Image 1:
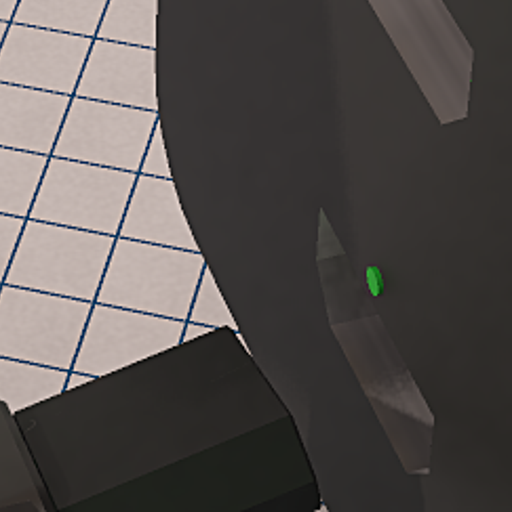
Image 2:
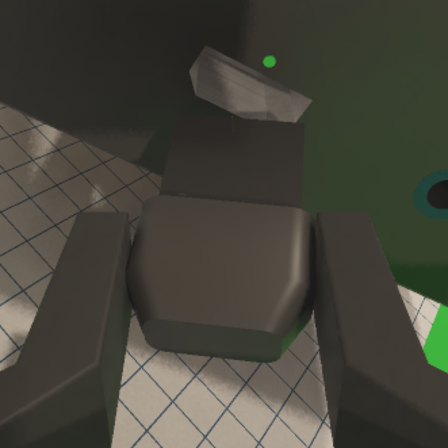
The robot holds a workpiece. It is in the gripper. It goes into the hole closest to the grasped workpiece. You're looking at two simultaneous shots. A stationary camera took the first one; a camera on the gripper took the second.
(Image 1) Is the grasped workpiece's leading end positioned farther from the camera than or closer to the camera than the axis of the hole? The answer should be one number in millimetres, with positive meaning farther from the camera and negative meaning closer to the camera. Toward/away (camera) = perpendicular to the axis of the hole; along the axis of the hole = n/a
2.0
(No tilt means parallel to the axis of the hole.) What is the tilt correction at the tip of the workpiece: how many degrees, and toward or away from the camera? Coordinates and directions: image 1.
11° away from the camera
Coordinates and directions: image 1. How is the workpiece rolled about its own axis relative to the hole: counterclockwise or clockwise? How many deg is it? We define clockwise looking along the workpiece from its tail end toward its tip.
30° counterclockwise
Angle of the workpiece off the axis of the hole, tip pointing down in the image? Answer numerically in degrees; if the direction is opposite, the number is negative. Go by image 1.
-9
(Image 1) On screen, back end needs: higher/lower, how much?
Higher, 9°
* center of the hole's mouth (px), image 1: (371, 353)
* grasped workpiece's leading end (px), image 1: (279, 419)
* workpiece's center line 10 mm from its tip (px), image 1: (148, 473)
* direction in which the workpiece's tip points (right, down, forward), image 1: [0.93, -0.37, 0.05]
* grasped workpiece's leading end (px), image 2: (241, 135)
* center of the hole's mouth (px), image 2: (246, 93)
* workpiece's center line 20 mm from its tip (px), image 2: (226, 240)
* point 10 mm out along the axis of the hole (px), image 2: (247, 127)
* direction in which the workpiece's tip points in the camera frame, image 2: [0.12, -0.65, 0.75]
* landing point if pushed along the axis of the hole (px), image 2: (240, 111)
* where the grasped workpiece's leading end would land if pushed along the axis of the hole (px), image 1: (373, 397)
